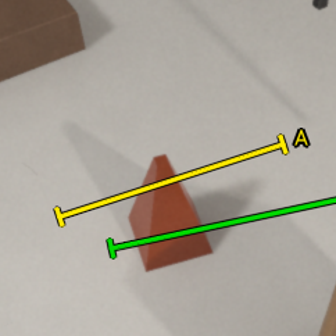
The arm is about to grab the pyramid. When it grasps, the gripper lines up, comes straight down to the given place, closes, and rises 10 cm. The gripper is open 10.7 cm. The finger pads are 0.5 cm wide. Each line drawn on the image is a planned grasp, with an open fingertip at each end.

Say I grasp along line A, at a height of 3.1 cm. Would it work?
Yes.
